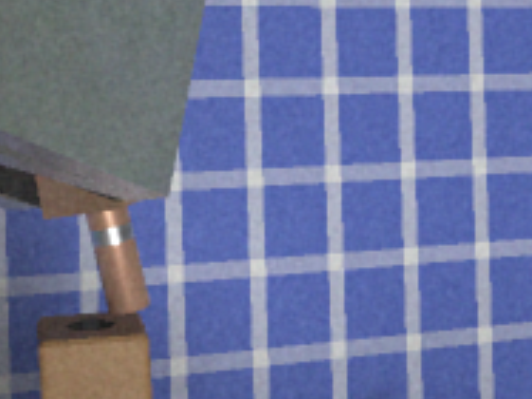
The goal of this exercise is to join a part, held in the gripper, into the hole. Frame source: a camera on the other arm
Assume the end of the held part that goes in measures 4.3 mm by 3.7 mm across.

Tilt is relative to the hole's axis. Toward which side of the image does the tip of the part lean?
Right
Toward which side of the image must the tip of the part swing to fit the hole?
Left
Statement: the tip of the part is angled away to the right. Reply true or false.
true
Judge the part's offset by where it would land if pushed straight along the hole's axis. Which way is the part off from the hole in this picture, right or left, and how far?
Right, 3.4 mm
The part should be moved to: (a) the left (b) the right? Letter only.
a
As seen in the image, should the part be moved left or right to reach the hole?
Left
